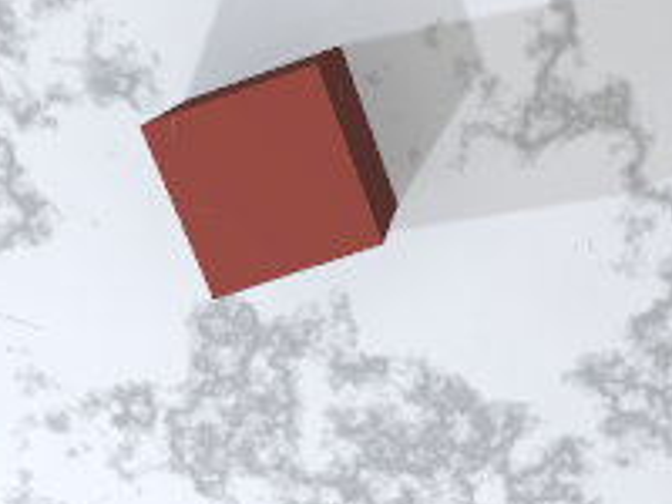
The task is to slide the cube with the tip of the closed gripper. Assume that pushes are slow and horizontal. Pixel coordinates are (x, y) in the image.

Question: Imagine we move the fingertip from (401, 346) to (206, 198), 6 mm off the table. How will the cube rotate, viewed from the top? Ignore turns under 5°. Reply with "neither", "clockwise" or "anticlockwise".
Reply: clockwise
